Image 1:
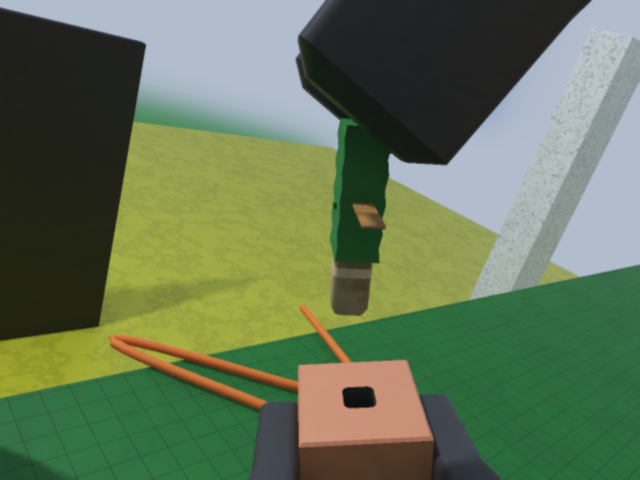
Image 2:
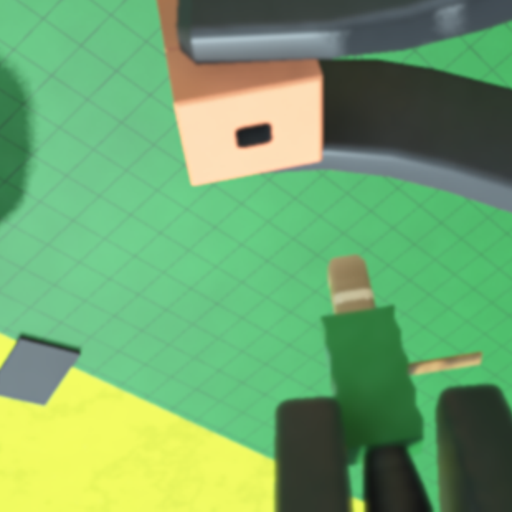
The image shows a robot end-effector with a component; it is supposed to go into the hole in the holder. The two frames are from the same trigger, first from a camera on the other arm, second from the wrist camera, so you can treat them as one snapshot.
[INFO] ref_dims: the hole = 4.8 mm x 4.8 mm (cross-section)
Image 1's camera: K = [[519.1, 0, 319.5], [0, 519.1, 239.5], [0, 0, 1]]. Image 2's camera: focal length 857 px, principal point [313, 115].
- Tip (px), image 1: [347, 309]
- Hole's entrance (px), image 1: [359, 397]
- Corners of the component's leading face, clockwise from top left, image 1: [332, 302], [360, 303], [363, 316], [334, 314]
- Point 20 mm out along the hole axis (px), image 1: [359, 275]
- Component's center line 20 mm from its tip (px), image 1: [362, 142]
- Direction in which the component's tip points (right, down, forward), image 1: [-0.07, 0.95, 0.31]
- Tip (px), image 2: [345, 264]
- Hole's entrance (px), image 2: [253, 135]
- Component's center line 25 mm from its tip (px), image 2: [391, 480]
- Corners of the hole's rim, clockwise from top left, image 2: [233, 128], [271, 120], [273, 143], [236, 150]
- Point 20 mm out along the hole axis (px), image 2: [286, 275]
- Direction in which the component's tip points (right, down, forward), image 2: [-0.16, -0.73, 0.67]
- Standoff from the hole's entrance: 19.1 mm
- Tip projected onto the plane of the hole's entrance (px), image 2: [308, 135]
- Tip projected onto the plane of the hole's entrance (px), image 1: [348, 432]
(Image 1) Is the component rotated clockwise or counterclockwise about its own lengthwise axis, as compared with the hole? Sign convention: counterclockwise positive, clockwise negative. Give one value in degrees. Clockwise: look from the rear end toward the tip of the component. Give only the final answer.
0
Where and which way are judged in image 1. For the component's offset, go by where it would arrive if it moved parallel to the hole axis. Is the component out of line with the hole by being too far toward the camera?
Yes
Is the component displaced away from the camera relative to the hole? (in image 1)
No
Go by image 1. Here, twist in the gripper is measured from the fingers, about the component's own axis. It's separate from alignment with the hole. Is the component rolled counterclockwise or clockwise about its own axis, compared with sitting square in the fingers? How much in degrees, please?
0 deg
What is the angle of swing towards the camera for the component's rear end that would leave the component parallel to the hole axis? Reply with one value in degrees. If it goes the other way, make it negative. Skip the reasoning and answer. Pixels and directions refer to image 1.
5
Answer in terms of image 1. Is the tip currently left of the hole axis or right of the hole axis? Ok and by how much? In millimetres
Left, 1.5 mm
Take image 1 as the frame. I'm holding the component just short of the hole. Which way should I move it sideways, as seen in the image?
Right.
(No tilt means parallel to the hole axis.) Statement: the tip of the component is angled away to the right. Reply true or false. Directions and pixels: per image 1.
false
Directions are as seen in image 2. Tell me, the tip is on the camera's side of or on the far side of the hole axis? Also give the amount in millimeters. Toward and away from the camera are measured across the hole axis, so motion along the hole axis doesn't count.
Far side, 3.0 mm
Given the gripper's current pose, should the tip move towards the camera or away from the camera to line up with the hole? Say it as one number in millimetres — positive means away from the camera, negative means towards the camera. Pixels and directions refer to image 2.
-3.0
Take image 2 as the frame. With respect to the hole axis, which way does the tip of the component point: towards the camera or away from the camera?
Away
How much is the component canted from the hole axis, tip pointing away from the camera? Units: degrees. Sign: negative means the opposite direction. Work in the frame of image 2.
6
